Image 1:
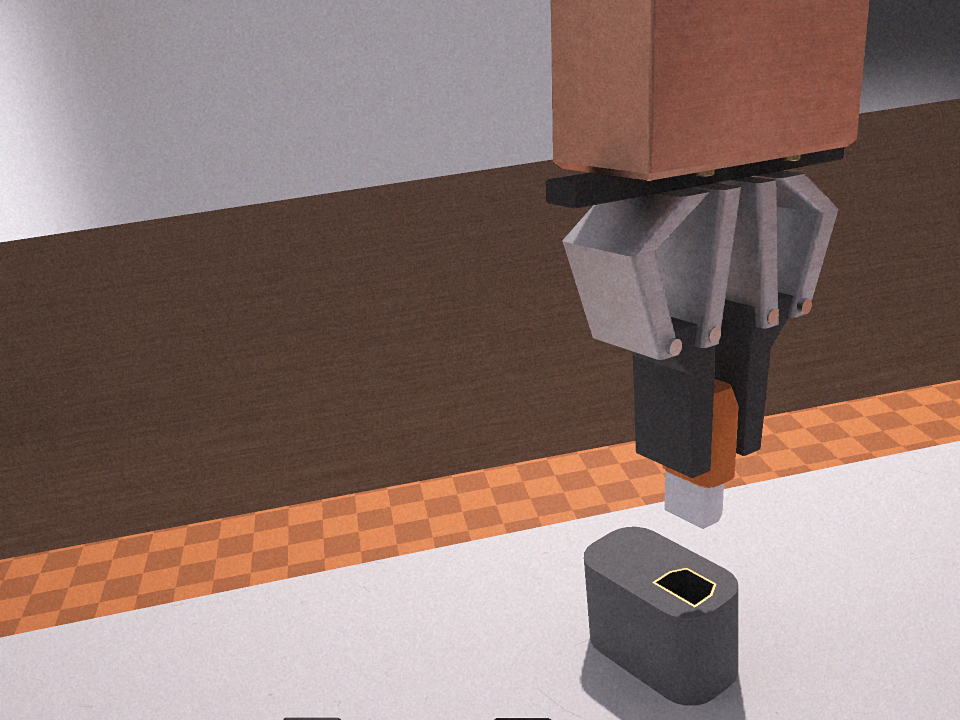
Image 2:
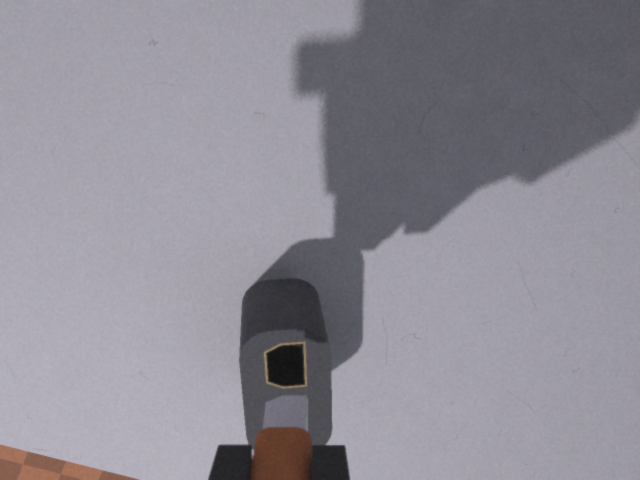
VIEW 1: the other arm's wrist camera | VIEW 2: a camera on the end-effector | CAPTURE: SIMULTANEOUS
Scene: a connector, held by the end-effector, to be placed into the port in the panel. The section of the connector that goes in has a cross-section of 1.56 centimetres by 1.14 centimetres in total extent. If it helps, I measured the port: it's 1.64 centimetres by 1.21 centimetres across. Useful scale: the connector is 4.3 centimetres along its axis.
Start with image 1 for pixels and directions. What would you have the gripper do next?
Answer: Tilt the connector's tail end 3 degrees left and 5 degrees towards the camera, pivoting on its leading end. Move the connector 3.2 mm left and 1.6 mm away from the camera. Then slide it straight in.
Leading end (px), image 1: (696,514)
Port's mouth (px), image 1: (687,585)
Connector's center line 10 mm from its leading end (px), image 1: (697,484)
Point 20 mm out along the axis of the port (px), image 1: (686,533)
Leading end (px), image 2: (286,417)
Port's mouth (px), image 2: (285,366)
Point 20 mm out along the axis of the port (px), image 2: (289,407)
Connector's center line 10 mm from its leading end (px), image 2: (285,444)
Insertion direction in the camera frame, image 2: [-0.10, -0.39, 0.91]
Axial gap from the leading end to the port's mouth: 28.2 mm
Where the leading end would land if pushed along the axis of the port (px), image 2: (282,357)
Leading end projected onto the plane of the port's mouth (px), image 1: (697,588)
